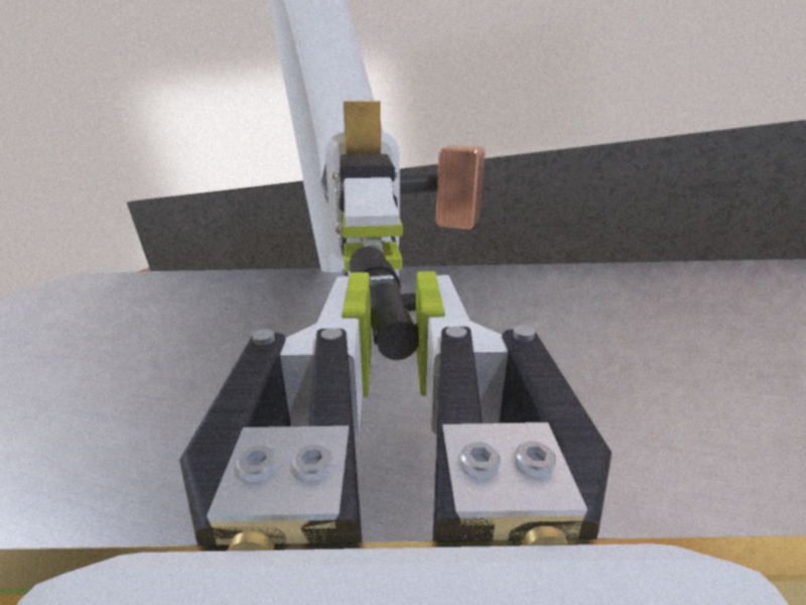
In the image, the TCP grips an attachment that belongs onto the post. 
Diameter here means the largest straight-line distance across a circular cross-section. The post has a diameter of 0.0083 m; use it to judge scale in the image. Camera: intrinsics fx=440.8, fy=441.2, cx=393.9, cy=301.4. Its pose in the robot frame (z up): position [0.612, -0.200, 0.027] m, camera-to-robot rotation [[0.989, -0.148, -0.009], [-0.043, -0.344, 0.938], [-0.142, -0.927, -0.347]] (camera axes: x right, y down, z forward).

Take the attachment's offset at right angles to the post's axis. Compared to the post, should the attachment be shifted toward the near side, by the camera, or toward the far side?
Toward the near side, 1.2 mm.
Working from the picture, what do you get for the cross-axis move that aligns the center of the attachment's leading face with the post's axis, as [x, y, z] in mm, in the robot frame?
[3.5, 0.0, 1.2]
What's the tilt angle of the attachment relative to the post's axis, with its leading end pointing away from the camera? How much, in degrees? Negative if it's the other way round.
2
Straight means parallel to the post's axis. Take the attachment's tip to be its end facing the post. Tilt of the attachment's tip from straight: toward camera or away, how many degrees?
Away, 2°
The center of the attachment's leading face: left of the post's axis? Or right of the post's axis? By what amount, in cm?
Left, 0.35 cm
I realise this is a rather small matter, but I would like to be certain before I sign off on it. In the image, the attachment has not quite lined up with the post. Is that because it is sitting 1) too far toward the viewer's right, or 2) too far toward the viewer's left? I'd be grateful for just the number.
2
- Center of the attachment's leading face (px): (367, 264)
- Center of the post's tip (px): (374, 253)
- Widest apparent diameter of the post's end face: 19 px
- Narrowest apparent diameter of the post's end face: 18 px
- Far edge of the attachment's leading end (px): (370, 281)
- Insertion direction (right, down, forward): [-0.10, -0.43, 0.90]
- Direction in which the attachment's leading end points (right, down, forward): [-0.18, -0.39, 0.91]
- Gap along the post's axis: 0.88 cm
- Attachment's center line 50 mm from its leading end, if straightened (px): (375, 319)
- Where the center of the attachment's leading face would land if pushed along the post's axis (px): (366, 257)
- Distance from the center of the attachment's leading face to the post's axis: 0.37 cm
